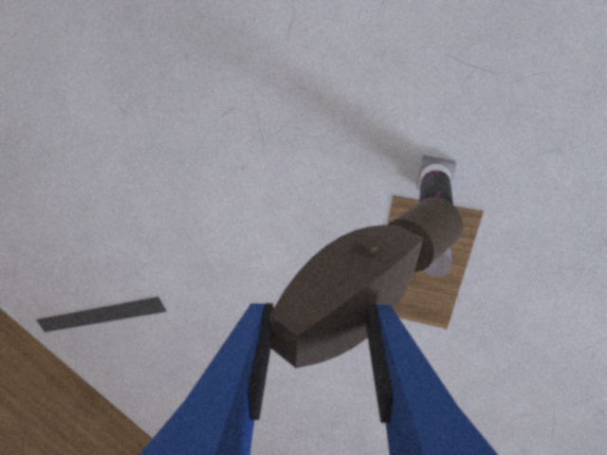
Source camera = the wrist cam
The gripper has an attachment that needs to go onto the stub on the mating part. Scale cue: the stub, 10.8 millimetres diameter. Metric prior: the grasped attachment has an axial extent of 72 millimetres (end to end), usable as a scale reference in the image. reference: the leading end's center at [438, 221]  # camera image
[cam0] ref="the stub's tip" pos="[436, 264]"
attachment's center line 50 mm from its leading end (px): [345, 293]
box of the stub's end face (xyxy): [421, 252, 451, 276]
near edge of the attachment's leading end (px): [437, 197]
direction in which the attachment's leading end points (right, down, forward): [0.67, -0.37, 0.64]
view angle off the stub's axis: 30 degrees
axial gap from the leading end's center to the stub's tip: 14.3 mm
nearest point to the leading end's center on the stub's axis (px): [436, 285]
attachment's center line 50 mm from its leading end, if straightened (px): [440, 315]
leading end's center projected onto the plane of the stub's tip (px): [437, 205]

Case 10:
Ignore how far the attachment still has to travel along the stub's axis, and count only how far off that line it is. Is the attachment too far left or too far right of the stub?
right

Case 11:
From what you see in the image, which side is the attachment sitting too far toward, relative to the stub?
The right

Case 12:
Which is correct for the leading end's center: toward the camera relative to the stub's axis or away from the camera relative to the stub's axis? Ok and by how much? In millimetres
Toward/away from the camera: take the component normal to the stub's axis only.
toward, 24.4 mm

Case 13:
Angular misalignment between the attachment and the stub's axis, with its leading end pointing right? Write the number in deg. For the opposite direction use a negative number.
27

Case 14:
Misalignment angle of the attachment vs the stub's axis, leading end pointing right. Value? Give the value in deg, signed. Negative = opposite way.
27
